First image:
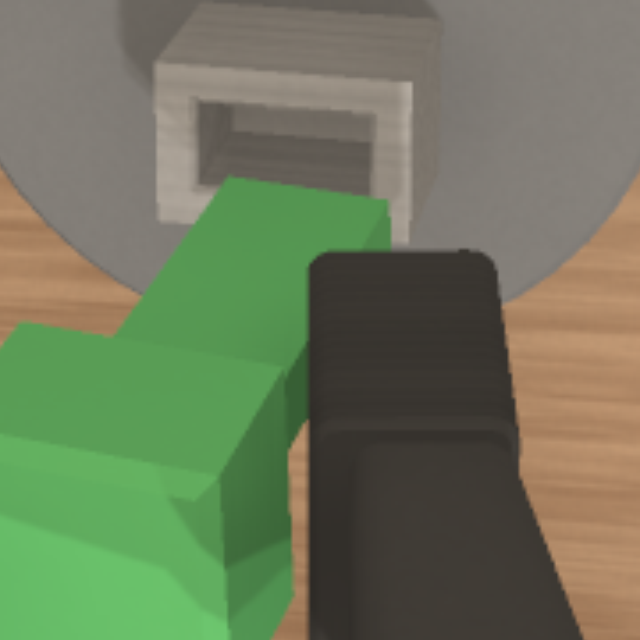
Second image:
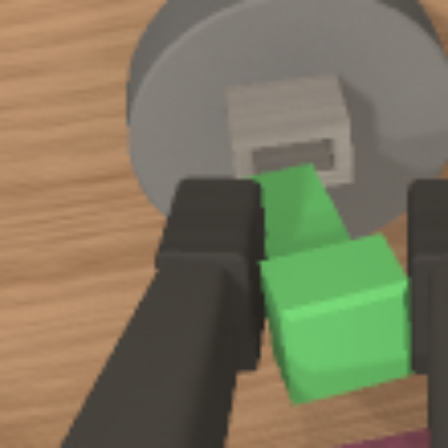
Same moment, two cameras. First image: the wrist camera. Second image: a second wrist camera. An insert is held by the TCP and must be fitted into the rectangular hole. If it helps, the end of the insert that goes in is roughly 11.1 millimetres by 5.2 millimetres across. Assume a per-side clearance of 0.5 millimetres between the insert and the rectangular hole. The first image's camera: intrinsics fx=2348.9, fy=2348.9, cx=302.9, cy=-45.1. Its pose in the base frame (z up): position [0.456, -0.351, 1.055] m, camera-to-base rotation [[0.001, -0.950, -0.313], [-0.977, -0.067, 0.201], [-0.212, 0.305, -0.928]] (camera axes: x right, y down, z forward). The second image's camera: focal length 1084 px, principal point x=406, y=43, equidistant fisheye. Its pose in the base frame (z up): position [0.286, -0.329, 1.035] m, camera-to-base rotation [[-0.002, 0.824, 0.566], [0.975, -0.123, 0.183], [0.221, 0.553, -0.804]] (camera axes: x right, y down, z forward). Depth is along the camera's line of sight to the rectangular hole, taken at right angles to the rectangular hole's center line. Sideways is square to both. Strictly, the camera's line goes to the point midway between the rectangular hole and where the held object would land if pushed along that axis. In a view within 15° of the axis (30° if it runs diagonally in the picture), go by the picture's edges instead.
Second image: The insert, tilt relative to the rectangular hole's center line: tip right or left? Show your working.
Tip at x=276, y=185
30 mm back along its center line: x=334, y=314
If it were straight, that would be at x=308, y=341
The difference has a component of 31.7 px right
At about 8.04 px/mm, that's 31.7 / 8.04 = 3.9 mm
Its back end leans asin(3.9 / 30) = 7° that way, so its tip points left
Answer: left
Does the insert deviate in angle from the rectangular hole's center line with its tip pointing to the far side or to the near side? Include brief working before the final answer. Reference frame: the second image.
Tip at x=276, y=185
30 mm back along its center line: x=334, y=314
If it were straight, that would be at x=308, y=341
The difference has a component of 18.1 px to the near side
At about 5.17 px/mm, that's 18.1 / 5.17 = 3.5 mm
Its back end leans asin(3.5 / 30) = 7° that way, so its tip points to the far side
Answer: far side
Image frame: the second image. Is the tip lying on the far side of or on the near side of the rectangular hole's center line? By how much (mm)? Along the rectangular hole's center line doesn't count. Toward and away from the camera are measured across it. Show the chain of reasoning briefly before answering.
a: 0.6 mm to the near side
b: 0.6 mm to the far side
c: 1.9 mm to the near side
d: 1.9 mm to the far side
The second image: tip at x=276, y=185, rectangular hole at x=293, y=161
The first image: tip at x=309, y=221, rectangular hole at x=281, y=153
Let g be the gap along the axis, d the offset away from the second image's camera, and s the offset to the right in the second image
s ≈ -3.2 mm
In the second image it looks 3.0 mm out along the axis: 0.65 g + 0.76 d + 0.01 s = 3.0
In the first image it looks 3.0 mm out along the axis: 0.44 g - 0.76 d + 0.48 s = 3.0
Solving: g = 6.9 mm, d = -1.9 mm
Answer: c
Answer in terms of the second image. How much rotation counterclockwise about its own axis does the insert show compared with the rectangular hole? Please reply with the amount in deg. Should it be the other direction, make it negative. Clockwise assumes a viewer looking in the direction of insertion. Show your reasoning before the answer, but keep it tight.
Across its tip, its midline runs from x=239, y=193 to x=313, y=177
Matched to the rectangular hole, that would run from x=239, y=193 to x=313, y=177
So it's rolled about 0°
Answer: 0
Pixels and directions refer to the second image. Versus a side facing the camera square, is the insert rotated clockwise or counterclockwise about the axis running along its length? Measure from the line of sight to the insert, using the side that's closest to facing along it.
clockwise
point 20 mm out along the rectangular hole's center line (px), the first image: x=209, y=280
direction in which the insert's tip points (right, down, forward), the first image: [0.33, -0.41, 0.85]
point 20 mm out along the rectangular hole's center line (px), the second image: x=314, y=253
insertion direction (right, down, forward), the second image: [-0.22, -0.55, 0.80]
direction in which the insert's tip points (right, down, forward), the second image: [-0.34, -0.42, 0.84]
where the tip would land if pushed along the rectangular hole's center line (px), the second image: x=270, y=155
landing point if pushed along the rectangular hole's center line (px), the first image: x=330, y=180
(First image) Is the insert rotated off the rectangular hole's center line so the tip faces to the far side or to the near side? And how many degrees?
near side, 10°
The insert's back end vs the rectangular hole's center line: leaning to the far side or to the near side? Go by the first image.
far side
